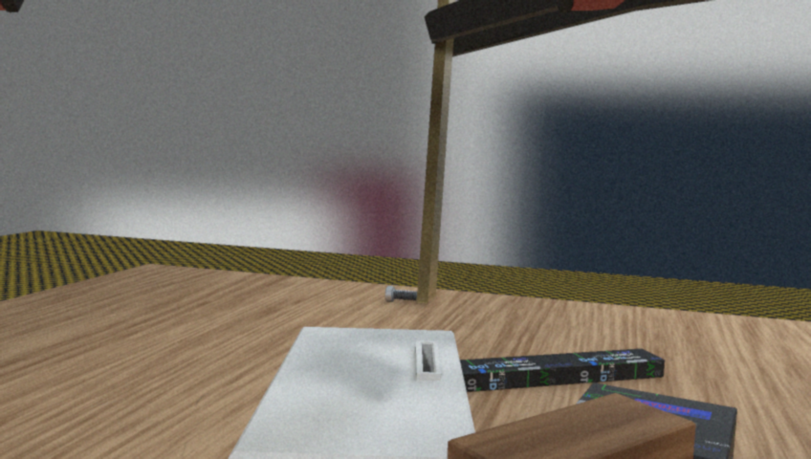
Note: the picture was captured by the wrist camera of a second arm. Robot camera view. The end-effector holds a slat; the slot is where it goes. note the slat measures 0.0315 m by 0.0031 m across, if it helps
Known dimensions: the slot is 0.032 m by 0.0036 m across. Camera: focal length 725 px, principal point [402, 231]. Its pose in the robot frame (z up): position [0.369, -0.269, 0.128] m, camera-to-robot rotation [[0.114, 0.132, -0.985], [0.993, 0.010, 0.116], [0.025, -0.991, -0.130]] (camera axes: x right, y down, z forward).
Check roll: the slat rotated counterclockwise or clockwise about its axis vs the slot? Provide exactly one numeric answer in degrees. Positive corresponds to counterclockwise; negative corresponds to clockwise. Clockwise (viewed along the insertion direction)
-6.2
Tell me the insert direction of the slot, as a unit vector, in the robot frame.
[0.00, 0.00, -1.00]
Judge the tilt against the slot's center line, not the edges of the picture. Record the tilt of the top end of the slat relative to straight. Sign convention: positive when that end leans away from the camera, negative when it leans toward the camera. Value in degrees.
9.1°
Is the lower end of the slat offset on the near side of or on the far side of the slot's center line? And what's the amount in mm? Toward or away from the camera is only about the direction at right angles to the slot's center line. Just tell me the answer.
near side, 28.3 mm
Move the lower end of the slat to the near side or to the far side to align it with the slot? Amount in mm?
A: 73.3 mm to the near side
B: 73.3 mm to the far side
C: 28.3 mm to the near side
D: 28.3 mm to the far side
D
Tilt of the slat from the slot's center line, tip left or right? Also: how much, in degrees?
left, 2.3 degrees
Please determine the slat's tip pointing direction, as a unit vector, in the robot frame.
[0.15, -0.06, -0.99]
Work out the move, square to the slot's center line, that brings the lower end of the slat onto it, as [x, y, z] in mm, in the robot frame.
[-27.8, 5.2, 0.0]
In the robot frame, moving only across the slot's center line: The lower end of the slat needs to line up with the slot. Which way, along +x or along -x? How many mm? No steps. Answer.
-x, 27.8 mm
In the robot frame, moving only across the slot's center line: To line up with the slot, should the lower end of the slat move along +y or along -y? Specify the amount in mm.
+y, 5.2 mm
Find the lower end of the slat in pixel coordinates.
[426, 299]
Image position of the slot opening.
[427, 356]
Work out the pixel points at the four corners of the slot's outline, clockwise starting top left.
[421, 342], [431, 342], [434, 371], [422, 371]
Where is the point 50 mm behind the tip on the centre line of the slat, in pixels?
[438, 127]
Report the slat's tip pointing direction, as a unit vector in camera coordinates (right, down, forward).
[-0.07, 1.00, -0.03]
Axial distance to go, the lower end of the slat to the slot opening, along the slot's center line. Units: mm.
25.5 mm
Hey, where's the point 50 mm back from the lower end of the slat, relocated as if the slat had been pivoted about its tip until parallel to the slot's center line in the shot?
[431, 124]
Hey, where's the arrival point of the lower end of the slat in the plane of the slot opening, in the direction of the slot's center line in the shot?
[424, 384]
